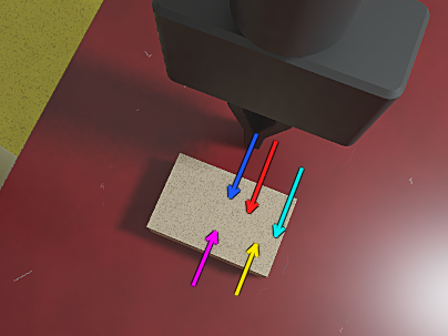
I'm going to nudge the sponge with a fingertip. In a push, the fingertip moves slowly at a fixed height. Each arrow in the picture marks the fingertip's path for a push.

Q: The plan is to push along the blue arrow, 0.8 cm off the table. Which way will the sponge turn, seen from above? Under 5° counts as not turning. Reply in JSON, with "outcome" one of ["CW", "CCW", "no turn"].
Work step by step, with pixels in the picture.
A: The push goes from (256, 135) to (230, 196).
In the picture, it goes mostly down.
The center of mass is at (221, 216).
The push's line passes through the center of mass.
Pushing down, through the center of mass, slides it with almost no turn.
Answer: {"outcome": "no turn"}
